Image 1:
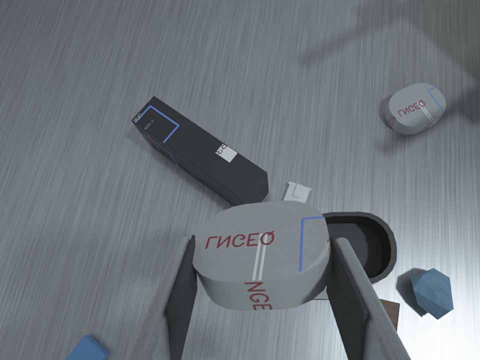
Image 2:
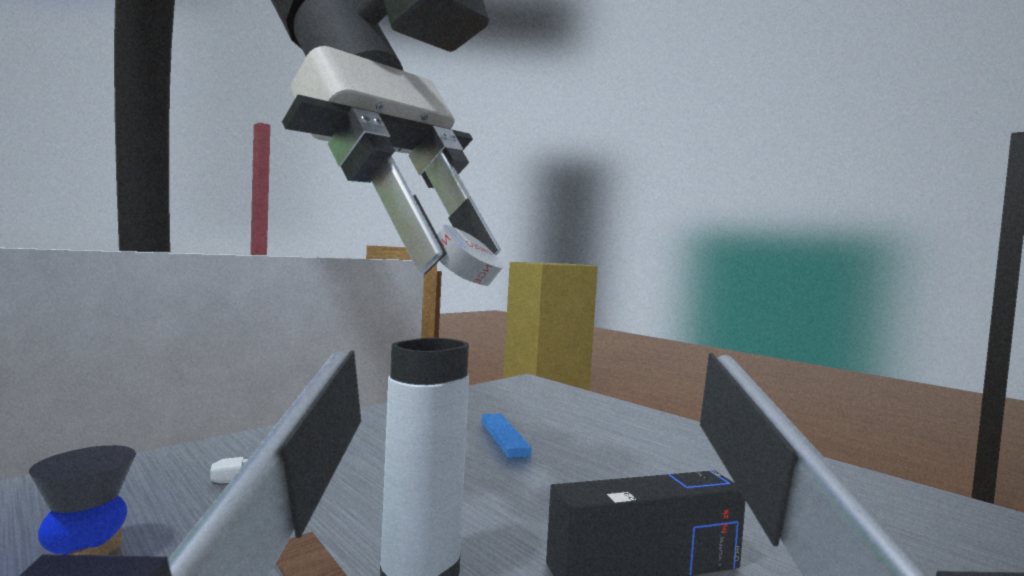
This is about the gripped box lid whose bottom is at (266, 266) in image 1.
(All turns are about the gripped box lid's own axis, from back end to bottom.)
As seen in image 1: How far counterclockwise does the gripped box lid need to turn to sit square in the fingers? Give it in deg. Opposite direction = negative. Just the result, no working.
8
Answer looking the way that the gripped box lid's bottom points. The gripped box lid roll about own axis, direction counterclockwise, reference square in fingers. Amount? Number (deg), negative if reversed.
-8
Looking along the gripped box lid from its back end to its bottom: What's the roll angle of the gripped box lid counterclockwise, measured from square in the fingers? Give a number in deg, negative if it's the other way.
-8
